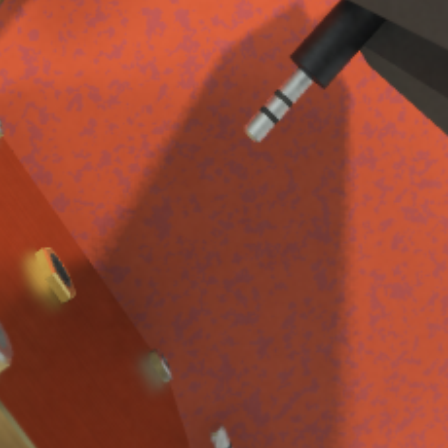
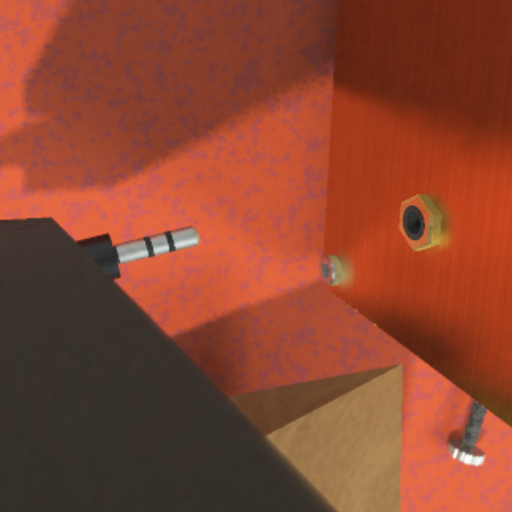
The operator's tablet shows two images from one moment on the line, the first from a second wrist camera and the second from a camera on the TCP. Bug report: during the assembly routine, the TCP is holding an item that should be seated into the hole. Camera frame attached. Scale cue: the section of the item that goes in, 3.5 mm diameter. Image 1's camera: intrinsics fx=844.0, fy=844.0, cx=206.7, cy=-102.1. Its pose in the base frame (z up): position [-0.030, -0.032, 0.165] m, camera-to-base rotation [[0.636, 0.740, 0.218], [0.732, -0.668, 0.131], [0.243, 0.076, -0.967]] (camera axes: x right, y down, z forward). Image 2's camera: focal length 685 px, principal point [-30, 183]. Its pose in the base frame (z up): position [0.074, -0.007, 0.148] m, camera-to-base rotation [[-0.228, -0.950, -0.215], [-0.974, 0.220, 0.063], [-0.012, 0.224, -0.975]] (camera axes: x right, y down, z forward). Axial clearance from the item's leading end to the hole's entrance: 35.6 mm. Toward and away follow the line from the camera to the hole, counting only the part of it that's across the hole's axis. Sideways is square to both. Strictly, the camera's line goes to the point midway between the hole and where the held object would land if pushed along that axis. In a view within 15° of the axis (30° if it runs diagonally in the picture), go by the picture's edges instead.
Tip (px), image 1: [249, 136]
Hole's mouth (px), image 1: [61, 270]
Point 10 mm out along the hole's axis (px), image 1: [115, 231]
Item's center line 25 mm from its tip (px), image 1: [351, 23]
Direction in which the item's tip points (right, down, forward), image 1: [-0.68, 0.71, -0.17]
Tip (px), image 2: [197, 234]
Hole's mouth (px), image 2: [413, 222]
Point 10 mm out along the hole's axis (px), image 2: [352, 226]
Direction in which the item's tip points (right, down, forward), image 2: [0.96, -0.26, -0.12]
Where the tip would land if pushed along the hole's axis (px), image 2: [413, 223]
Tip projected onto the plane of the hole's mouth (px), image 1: [60, 270]

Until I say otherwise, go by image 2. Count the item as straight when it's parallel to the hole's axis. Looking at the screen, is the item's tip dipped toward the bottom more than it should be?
No

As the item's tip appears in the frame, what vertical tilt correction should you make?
Tip tilted down

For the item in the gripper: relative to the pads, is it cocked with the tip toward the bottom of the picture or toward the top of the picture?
Up

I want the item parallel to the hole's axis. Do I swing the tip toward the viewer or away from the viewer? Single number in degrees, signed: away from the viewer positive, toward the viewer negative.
7

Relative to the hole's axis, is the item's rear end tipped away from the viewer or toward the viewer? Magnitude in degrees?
Away, 7°

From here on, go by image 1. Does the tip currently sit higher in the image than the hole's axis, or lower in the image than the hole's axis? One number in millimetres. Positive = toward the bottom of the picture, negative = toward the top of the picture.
0
